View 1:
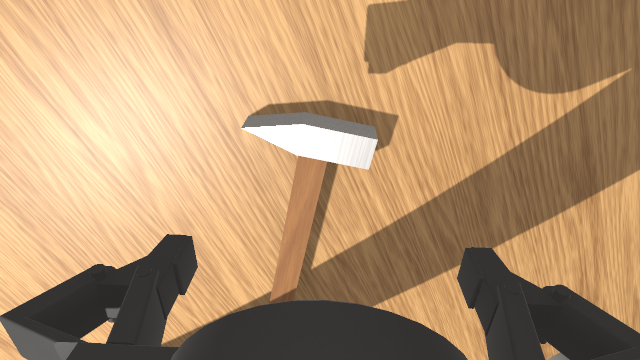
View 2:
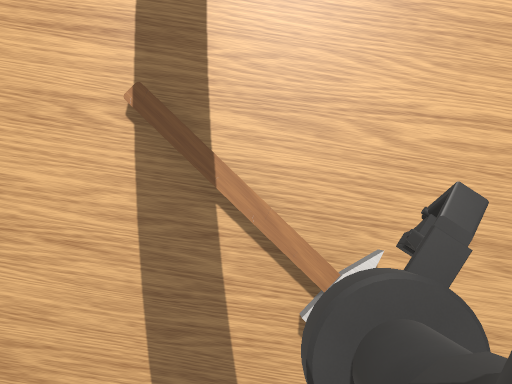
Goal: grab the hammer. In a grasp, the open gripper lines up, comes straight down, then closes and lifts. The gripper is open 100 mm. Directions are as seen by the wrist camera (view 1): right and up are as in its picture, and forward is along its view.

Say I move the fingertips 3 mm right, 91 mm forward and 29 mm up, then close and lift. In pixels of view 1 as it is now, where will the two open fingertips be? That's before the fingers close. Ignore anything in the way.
(248, 176) and (408, 182)

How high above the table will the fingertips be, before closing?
24 mm

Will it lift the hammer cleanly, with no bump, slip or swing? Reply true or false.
false
